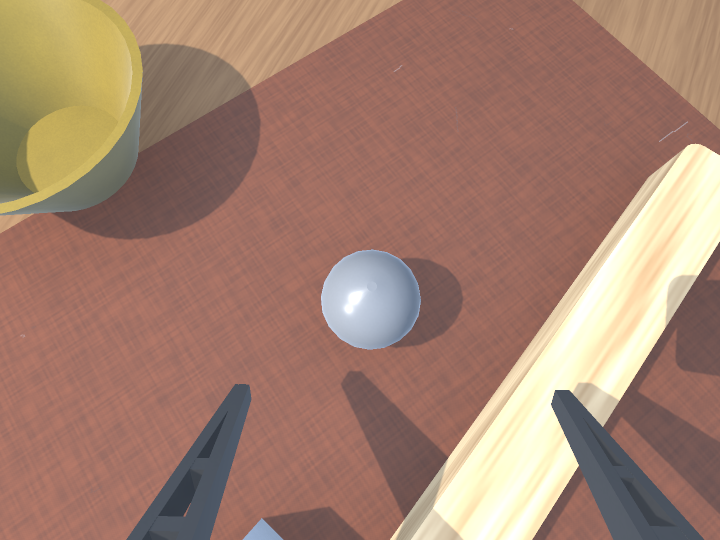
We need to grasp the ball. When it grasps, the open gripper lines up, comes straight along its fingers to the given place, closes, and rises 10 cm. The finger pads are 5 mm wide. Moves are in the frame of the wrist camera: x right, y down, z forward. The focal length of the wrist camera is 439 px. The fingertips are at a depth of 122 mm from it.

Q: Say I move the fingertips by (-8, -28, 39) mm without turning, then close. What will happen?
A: It's held firmly, and lifts cleanly.

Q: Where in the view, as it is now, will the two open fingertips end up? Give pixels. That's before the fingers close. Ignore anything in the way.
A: (254, 285) and (482, 288)

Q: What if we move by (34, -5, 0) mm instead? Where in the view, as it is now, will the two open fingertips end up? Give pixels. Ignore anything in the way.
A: (371, 374) and (674, 380)
